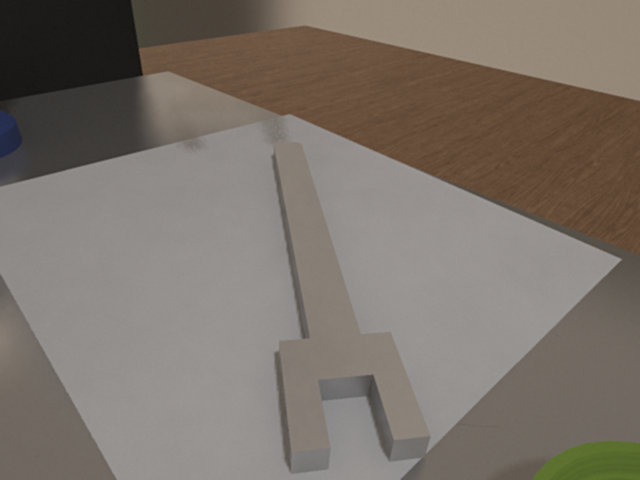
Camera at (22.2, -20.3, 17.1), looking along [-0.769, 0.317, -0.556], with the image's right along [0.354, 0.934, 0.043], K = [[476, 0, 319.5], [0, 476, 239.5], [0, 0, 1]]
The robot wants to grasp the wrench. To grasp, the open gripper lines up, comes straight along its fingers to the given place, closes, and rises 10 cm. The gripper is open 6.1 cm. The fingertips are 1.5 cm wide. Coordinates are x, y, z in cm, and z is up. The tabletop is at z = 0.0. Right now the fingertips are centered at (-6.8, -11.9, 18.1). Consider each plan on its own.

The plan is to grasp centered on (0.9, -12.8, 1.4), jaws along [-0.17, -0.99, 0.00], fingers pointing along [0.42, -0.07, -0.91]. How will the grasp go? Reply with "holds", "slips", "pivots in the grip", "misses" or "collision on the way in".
holds

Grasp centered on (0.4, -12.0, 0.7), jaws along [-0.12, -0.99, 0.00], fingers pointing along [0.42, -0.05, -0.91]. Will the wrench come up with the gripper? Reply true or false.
true

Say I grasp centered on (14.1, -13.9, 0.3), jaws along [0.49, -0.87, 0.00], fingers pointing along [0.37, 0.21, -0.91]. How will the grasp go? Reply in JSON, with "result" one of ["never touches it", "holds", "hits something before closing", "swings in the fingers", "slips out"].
{"result": "hits something before closing"}

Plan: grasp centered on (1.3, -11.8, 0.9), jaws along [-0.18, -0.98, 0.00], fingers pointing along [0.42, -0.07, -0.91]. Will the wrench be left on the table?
No.

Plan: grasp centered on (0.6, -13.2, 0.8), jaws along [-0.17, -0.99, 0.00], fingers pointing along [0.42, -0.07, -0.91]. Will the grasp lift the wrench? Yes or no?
Yes

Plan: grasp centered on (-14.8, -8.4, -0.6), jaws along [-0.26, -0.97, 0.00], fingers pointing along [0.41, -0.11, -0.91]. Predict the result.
A finger hits the table on the way in.

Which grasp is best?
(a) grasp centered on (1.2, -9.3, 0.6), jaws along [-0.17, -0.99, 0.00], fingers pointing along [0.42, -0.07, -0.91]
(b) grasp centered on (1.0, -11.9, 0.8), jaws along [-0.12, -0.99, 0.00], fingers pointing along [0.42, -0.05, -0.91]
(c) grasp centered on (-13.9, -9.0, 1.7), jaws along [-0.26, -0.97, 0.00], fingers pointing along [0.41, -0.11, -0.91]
(b)
